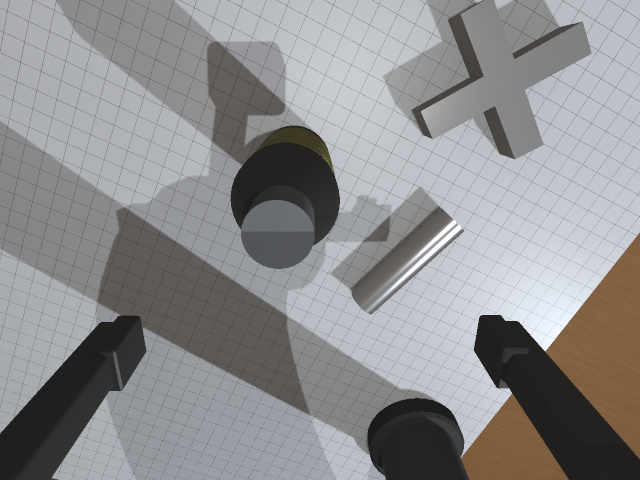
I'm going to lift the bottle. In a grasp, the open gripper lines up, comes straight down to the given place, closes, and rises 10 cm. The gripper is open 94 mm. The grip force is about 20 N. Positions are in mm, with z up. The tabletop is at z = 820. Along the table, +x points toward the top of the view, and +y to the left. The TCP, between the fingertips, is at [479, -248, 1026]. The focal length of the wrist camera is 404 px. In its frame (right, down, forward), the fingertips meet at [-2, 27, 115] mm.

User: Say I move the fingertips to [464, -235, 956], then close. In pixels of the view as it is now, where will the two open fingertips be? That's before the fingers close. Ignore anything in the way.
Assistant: [179, 274] and [384, 274]

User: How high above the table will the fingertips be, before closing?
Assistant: 136 mm

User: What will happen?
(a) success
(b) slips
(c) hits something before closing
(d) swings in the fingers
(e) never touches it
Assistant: e

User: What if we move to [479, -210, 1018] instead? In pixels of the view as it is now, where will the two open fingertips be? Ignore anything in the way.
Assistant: [25, 320] and [341, 320]

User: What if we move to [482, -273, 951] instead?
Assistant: [263, 234] and [469, 234]
